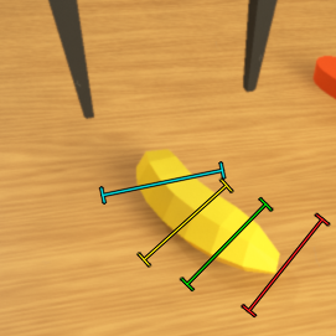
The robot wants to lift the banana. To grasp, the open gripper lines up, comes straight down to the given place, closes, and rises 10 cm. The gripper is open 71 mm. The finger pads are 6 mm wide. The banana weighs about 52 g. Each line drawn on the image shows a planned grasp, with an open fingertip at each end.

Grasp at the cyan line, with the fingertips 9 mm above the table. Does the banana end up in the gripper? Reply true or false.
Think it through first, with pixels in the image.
Open fingertips: (102, 195) and (222, 170)
Way in: clear.
The fingers overlap it by 18 mm from their tips.
Width at the pads: 30 mm
Once gripped, the pads press on it about 5° from head-on.
Weight: about 52 g
Center of mass: (192, 205), 28 mm horizontally from the middle of where it's gripped
The pads can hold that.
Answer: true
